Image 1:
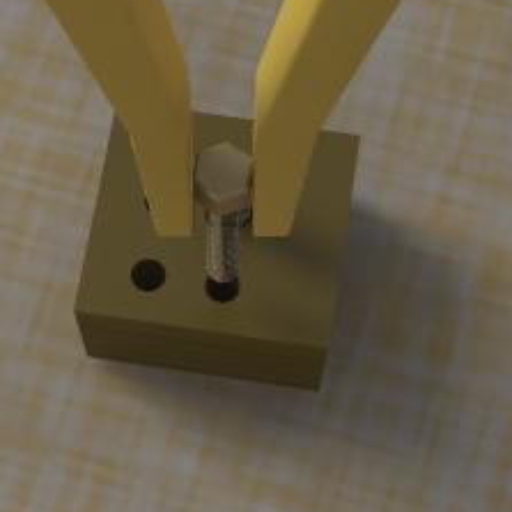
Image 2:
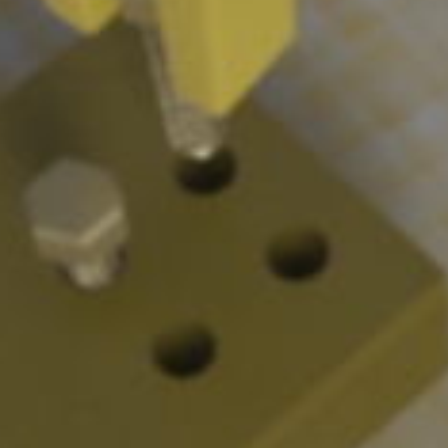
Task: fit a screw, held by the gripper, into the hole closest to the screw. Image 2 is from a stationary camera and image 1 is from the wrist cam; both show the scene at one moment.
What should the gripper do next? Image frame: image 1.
It's lined up and straight, so guide it straight in.
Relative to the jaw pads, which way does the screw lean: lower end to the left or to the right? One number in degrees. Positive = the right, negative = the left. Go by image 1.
0.3
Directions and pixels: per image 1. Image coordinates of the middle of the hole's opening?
[222, 286]
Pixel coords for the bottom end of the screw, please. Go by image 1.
[223, 268]
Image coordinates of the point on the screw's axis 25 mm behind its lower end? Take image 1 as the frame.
[222, 181]
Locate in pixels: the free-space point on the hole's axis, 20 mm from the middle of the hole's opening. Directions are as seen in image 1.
[222, 222]
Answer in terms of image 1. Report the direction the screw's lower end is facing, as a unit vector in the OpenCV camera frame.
[0.01, 0.22, 0.97]
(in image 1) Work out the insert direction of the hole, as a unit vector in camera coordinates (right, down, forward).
[0.00, 0.23, 0.97]
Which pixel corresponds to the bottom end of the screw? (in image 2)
[196, 132]
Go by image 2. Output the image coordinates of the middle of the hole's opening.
[204, 168]
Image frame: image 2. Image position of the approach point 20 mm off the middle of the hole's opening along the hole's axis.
[178, 49]
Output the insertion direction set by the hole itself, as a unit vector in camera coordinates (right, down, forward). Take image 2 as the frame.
[0.05, 0.40, 0.92]
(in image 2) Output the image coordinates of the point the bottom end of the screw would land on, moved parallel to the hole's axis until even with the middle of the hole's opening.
[203, 166]
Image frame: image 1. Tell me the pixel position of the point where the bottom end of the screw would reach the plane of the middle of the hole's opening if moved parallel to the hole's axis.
[223, 286]
